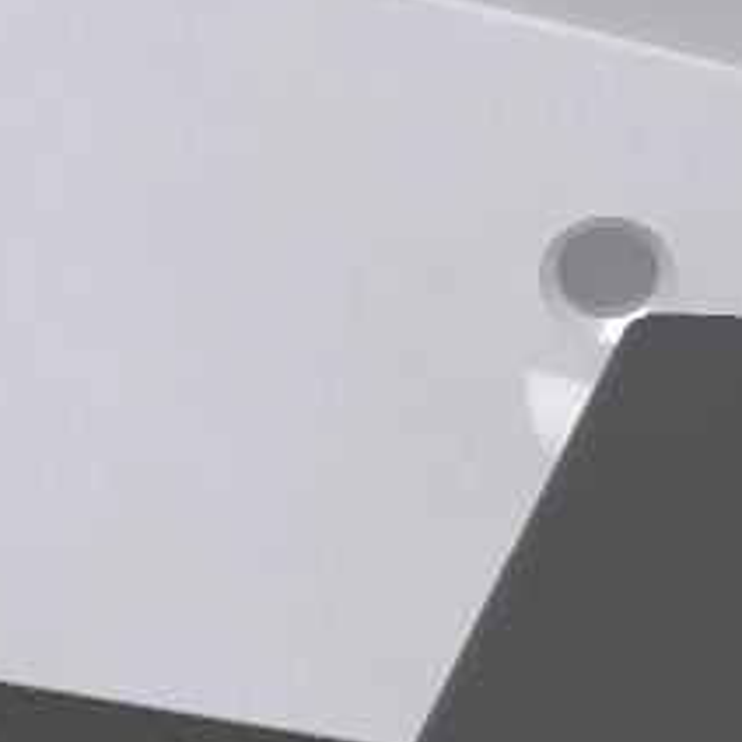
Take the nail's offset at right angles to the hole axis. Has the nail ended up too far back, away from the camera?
Yes
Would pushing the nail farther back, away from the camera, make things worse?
Yes
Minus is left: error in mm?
-3 mm
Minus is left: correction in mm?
3 mm
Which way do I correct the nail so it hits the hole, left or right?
right
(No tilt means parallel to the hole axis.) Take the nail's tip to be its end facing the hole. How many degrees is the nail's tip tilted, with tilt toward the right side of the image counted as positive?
-21.8°
